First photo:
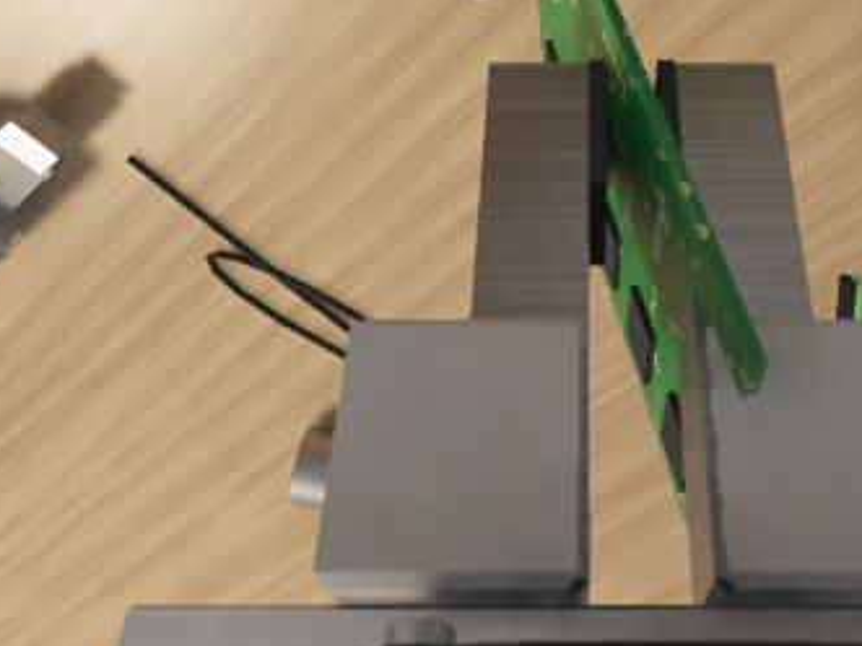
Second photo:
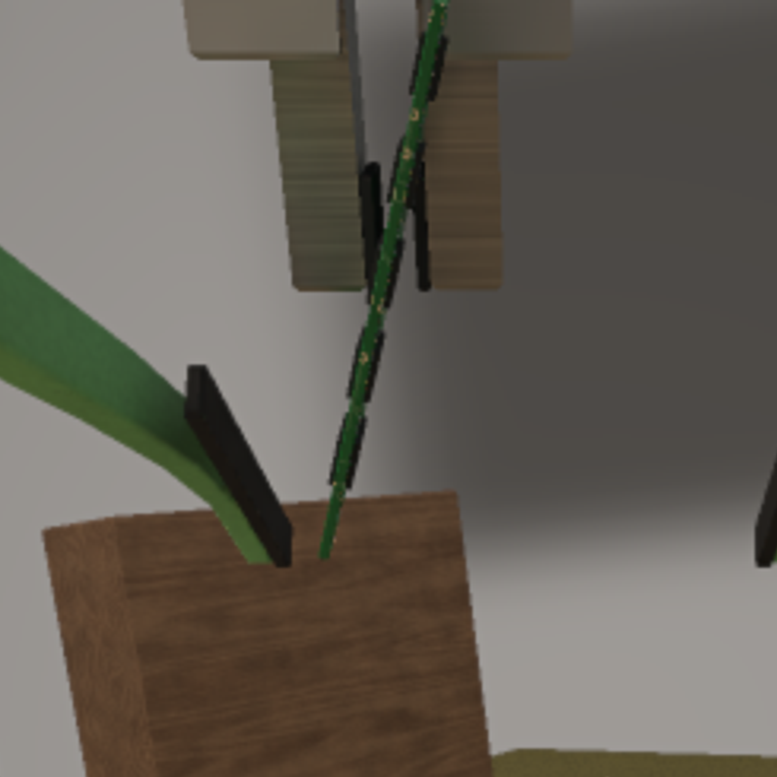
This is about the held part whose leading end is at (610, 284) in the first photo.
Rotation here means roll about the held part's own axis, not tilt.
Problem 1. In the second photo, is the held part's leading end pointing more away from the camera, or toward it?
toward
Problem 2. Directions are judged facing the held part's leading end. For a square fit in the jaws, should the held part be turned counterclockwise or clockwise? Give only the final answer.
counterclockwise
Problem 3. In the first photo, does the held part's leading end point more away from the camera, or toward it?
away
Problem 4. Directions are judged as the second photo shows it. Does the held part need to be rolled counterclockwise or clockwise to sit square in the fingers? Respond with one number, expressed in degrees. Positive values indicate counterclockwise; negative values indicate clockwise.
16.2
